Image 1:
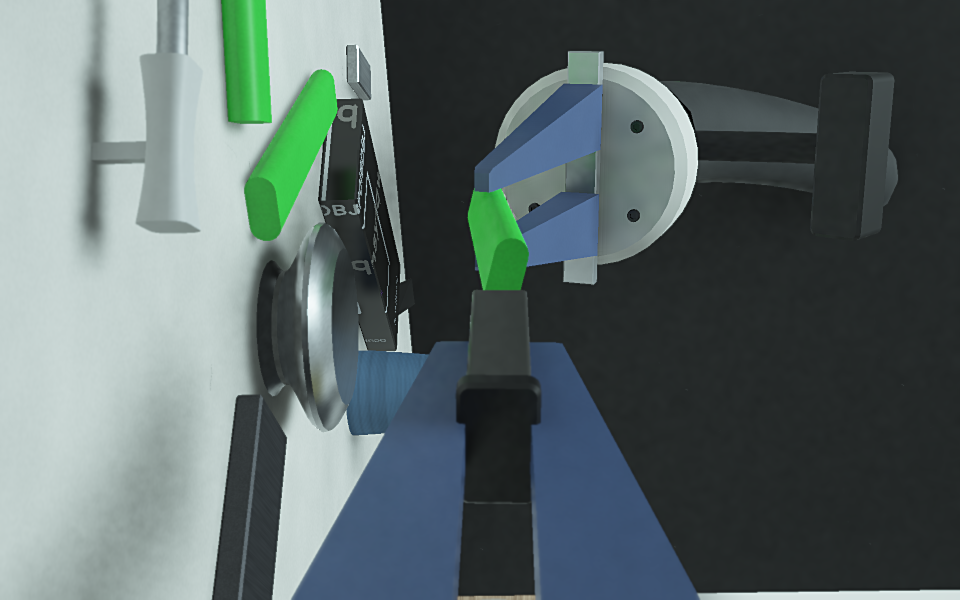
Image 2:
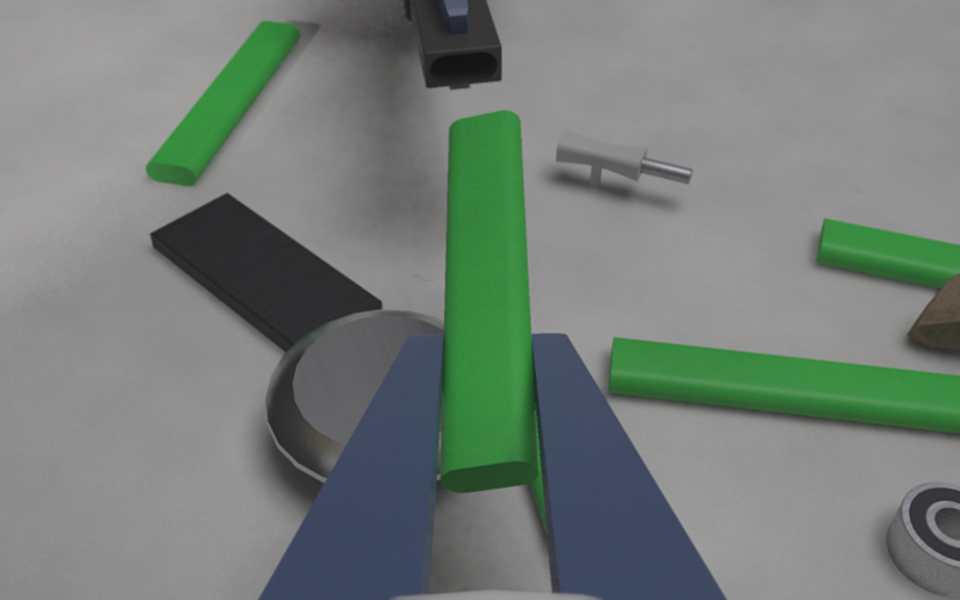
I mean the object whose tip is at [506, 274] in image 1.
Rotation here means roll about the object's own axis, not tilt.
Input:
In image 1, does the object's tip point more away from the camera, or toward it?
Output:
toward
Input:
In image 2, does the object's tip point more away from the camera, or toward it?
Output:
away
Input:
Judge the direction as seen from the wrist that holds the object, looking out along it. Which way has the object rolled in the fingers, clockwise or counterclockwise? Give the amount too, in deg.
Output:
counterclockwise, 13.6°
